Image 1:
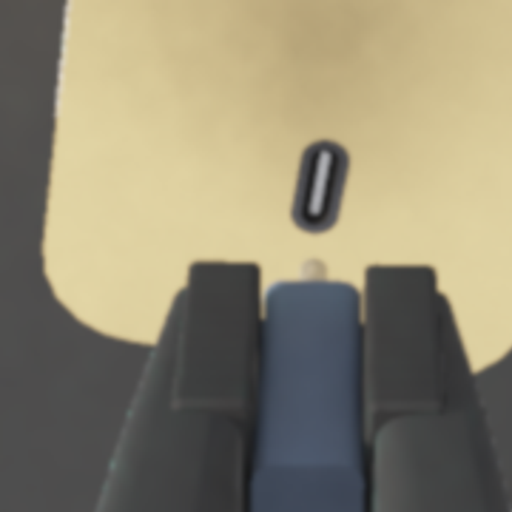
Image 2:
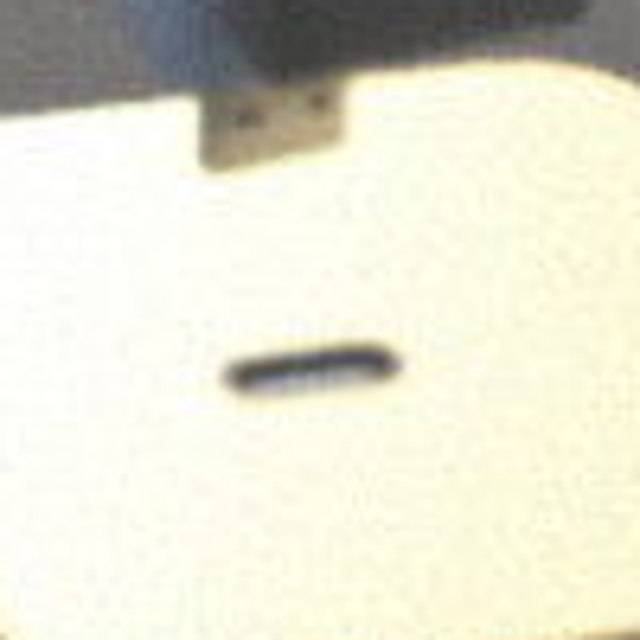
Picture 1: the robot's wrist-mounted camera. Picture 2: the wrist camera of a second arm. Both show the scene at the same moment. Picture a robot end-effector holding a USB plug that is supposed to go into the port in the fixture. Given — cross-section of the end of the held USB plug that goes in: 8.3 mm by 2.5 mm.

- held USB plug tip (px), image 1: [313, 295]
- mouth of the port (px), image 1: [320, 187]
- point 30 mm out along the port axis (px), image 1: [314, 386]
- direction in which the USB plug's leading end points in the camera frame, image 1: [-0.04, -0.54, 0.84]
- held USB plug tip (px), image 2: [271, 155]
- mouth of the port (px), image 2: [311, 370]
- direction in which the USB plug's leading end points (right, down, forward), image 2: [-0.05, 0.69, 0.72]
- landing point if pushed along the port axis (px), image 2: [258, 378]
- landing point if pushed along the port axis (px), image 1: [315, 213]
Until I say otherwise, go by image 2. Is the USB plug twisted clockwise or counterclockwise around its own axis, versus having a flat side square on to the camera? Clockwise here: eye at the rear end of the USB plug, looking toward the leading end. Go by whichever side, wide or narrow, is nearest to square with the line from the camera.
counterclockwise
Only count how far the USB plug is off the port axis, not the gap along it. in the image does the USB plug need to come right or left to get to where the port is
right
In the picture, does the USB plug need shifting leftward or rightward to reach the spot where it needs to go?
It needs shifting rightward.
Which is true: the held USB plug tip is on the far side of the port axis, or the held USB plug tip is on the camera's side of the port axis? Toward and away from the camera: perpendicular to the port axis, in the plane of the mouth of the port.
camera's side
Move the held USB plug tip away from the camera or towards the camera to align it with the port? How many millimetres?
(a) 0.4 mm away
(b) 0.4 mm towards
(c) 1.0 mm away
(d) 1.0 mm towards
c
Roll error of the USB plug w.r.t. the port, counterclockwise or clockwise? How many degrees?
8.4° counterclockwise
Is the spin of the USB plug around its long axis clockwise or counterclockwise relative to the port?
counterclockwise
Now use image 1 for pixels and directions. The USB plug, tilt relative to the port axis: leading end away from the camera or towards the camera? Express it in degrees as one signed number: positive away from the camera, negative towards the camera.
-1.1
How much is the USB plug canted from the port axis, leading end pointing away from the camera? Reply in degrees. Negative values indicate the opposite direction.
-1.1
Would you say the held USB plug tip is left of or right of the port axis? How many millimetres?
0.3 mm left
